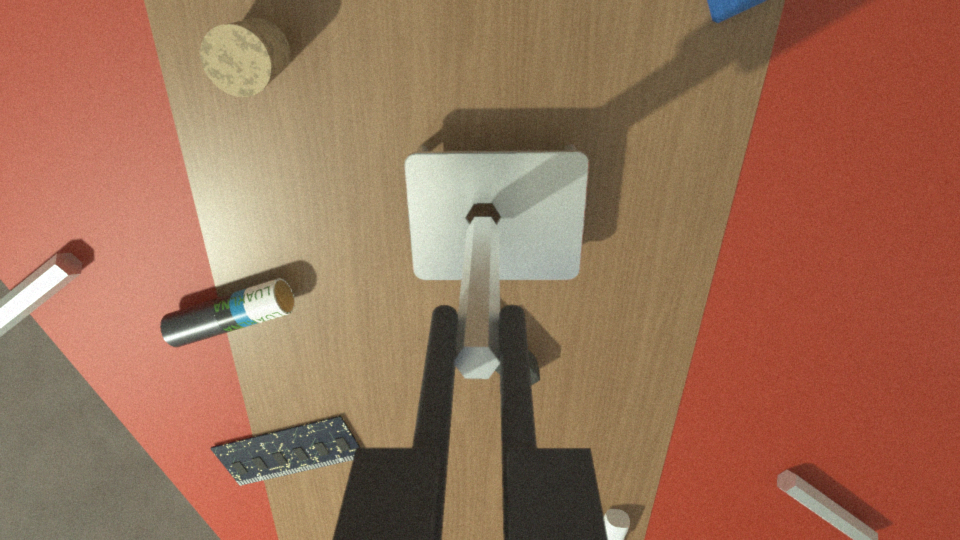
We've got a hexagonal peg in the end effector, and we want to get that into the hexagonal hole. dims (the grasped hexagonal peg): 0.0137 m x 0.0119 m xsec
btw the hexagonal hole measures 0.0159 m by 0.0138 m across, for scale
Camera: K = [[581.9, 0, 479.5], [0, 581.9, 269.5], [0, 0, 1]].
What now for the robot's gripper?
Shift the hexagonal peg 0.7 mm towards the camera. Then slide it straight in.
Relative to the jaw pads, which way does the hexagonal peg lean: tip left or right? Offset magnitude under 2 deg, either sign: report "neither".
neither
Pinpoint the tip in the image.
(483, 230)
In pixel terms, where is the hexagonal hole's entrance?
(483, 217)
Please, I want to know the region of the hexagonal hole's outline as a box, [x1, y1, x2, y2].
[466, 203, 500, 232]
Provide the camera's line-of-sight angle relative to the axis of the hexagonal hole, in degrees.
25 deg
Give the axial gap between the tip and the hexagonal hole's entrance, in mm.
10.2 mm
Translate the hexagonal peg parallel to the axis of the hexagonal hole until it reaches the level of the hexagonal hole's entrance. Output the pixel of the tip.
(483, 219)
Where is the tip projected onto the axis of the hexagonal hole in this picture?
(483, 228)
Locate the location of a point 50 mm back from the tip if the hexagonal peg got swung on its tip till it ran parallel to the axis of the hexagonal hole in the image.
(480, 295)
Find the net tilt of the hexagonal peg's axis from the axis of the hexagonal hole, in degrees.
0 deg
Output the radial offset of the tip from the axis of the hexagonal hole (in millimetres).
0.7 mm
